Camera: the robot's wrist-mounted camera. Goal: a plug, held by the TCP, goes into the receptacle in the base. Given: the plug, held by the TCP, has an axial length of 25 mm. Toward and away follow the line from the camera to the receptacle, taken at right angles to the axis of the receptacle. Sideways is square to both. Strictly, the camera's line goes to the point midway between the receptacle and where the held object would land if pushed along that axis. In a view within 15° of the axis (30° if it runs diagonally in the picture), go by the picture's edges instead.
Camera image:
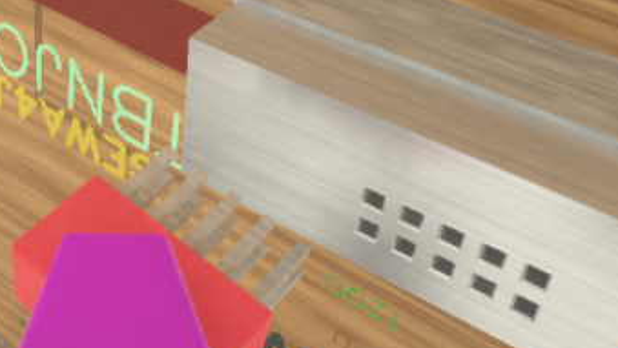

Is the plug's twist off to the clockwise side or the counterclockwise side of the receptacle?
clockwise

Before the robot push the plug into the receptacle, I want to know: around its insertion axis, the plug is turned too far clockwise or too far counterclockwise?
Too far clockwise

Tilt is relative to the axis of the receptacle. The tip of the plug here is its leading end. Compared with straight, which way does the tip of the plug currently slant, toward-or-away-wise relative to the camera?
Toward the camera

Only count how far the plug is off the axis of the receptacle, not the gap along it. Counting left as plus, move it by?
-22.4 mm
